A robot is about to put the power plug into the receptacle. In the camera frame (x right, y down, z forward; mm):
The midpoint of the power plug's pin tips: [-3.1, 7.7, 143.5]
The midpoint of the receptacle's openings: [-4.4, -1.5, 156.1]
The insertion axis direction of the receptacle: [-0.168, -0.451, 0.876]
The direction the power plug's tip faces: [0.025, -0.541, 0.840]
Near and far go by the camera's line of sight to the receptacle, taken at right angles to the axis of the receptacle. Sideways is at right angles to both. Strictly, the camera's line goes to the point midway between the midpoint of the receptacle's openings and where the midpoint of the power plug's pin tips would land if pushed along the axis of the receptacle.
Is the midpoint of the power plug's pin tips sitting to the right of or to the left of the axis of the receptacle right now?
Left
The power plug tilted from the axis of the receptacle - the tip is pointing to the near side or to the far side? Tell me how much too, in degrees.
Near side, 3 degrees
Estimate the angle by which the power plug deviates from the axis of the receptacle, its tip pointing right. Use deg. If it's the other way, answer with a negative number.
12
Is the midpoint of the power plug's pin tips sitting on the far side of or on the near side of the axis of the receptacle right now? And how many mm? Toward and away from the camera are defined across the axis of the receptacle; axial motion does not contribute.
Far side, 2.0 mm
